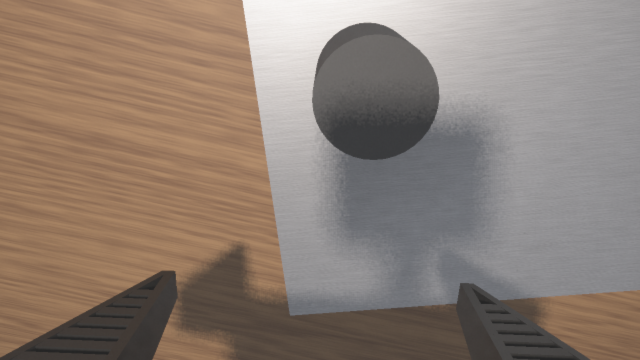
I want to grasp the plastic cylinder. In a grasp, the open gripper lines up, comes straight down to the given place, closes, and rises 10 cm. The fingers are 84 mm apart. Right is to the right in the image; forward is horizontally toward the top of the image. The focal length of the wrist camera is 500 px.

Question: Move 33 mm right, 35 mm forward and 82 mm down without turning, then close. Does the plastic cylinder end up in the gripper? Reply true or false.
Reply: true

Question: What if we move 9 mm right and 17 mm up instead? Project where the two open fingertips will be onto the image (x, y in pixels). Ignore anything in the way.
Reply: (192, 320) and (507, 333)
